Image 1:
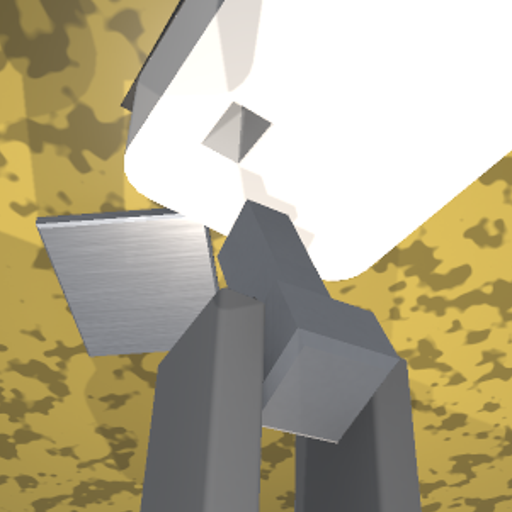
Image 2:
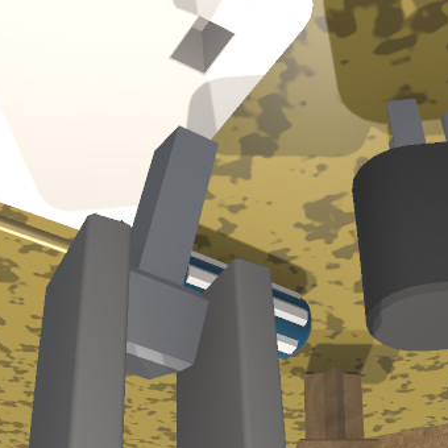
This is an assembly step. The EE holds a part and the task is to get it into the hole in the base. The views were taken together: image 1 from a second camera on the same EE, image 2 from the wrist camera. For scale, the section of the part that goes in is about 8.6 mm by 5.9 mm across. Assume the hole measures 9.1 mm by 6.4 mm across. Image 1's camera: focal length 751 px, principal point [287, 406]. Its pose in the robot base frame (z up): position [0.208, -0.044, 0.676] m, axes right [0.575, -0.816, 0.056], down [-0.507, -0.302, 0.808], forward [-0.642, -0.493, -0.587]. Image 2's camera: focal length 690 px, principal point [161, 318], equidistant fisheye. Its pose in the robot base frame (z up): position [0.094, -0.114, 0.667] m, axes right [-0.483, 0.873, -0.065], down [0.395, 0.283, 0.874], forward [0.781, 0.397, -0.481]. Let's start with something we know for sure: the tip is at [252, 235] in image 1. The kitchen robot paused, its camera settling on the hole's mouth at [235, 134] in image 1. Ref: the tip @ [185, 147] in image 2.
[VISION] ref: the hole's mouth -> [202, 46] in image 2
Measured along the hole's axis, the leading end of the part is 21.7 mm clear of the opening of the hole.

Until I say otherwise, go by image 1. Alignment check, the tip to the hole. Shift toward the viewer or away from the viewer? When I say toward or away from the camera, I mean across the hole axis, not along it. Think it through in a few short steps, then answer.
Image 1: tip at [252, 235], hole at [235, 134]
Image 2: tip at [185, 147], hole at [202, 46]
Let g be the gap along the axis, d the offset away from image 1's camera, and s the offset to the right in image 1
s ≈ 2.9 mm
In image 1 it looks 11.8 mm out along the axis: 0.64 g + 0.77 d - 0.02 s = 11.8
In image 2 it looks 13.7 mm out along the axis: 0.54 g - 0.84 d - 0.07 s = 13.7
Solving: g = 21.7 mm, d = -2.6 mm
Answer: Away

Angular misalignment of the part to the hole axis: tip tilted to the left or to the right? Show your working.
Tip at [252, 235]
30 mm back along its center line: [319, 390]
If it were straight, that would be at [242, 445]
The difference has a component of 69.2 px to the right
At about 9.75 px/mm, that's 69.2 / 9.75 = 7.1 mm
Its tail end leans asin(7.1 / 30) = 14° that way, so its tip points to the left
Answer: Left

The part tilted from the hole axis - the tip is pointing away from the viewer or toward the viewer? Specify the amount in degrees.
17 degrees away

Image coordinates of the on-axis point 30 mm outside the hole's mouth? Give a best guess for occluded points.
[225, 298]

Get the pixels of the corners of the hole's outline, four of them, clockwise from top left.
[233, 101], [272, 124], [238, 165], [200, 145]

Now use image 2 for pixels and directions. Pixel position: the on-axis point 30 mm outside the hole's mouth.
[210, 175]

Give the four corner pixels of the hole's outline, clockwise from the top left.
[199, 16], [235, 34], [204, 74], [170, 58]

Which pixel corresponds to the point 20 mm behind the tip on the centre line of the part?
[149, 279]

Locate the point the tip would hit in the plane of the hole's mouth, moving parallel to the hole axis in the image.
[183, 59]

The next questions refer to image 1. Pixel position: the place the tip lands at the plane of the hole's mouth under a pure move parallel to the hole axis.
[257, 121]

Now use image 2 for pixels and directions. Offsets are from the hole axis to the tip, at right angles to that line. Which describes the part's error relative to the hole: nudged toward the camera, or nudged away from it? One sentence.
It's nudged away from the camera.

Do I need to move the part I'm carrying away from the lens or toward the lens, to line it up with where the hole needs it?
I need to move it toward the lens.
